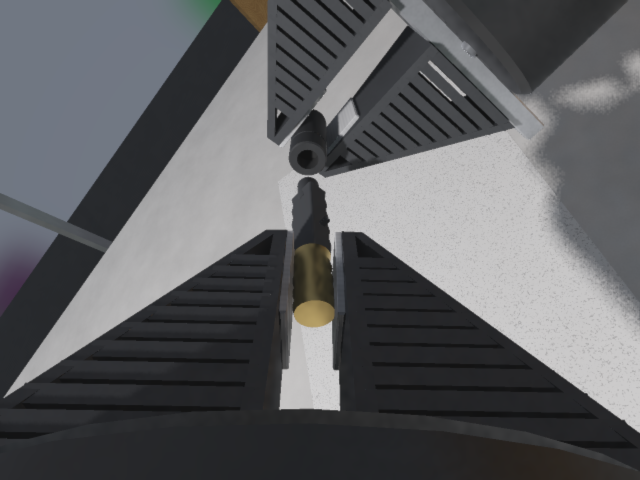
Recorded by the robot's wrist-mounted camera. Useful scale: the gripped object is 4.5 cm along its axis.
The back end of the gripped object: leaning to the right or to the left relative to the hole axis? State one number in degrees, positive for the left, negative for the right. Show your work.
Tip at (308, 185)
30 mm back along its center line: (311, 260)
If it were straight, that would be at (304, 261)
The difference has a component of 7.8 px to the right
At about 4.72 px/mm, that's 7.8 / 4.72 = 1.7 mm
Its back end leans asin(1.7 / 30) = 3° that way, so its tip points to the left
Answer: -3
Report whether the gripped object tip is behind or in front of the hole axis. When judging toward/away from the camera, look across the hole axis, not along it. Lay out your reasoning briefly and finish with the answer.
Tip at (308, 185), hole at (307, 159)
Gap along the axis ≈ 9.2 mm
Pushed straight in, it lands at (309, 168)
Its miss has a component of 8.8 px away from the viewer
Scale that way ≈ 3.14 px/mm
Offset = 8.8 / 3.14 = 2.8 mm
Answer: behind
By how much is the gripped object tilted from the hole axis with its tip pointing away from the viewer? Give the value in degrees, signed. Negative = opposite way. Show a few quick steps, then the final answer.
If it were straight, the gripped object would be seen about 32° from end-on
It's seen about 32° from end-on
Its back end leans 32 - 32 = 0°
Answer: 0
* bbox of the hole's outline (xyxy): [296, 149, 318, 169]
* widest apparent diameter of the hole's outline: 22 px
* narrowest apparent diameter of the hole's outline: 19 px
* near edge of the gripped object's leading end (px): (308, 176)
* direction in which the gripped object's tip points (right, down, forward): [-0.06, -0.64, 0.77]
